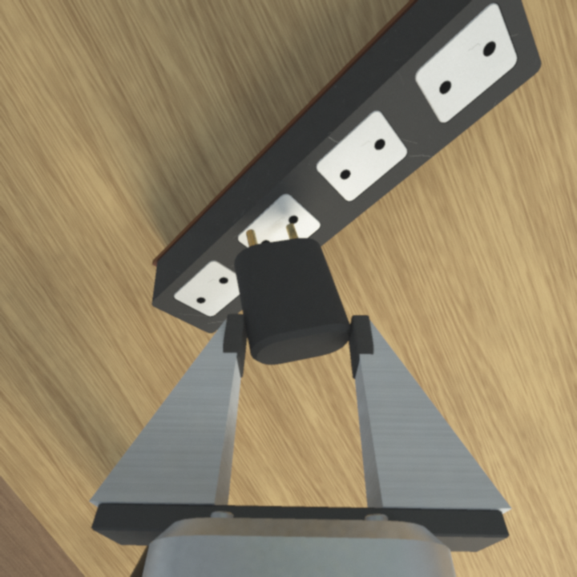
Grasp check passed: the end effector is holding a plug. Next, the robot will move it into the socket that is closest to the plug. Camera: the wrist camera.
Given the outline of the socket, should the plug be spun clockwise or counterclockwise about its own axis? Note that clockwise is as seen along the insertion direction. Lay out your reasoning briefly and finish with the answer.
Across its leading end, its midline runs from x=245, y=232 to x=294, y=225
Matched to the socket, that would run from x=252, y=242 to x=288, y=214
So it's rolled about 42° clockwise
So: counterclockwise

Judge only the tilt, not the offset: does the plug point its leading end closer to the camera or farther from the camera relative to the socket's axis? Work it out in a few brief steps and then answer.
Leading end at x=270, y=228
50 mm back along its center line: x=294, y=317
If it were straight, that would be at x=287, y=305
The difference has a component of 15.6 px farther from the camera
At about 1.73 px/mm, that's 15.6 / 1.73 = 9.0 mm
Its back end leans asin(9.0 / 50) = 10° that way, so its leading end points closer to the camera
So: closer

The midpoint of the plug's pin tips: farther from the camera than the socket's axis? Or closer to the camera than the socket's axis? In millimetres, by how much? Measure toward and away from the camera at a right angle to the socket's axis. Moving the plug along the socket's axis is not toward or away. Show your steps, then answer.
Leading end at x=270, y=228, socket at x=279, y=232
Gap along the axis ≈ 5.8 mm
Pushed straight in, it lands at x=268, y=222
Its miss has a component of 12.3 px closer to the camera
Scale that way ≈ 1.7 px/mm
Offset = 12.3 / 1.7 = 7.2 mm
So: 7.2 mm closer

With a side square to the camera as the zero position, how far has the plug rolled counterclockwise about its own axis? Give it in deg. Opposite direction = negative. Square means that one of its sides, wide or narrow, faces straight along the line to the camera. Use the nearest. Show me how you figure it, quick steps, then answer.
Across its leading end, its midline runs from x=245, y=232 to x=294, y=225
Square to the camera, that would run from x=246, y=235 to x=293, y=222
So it's rolled about 10° clockwise
So: -10

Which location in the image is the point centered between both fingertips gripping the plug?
x=297, y=325

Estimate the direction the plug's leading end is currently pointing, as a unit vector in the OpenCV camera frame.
[-0.22, -0.79, 0.57]

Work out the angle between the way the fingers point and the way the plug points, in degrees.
15
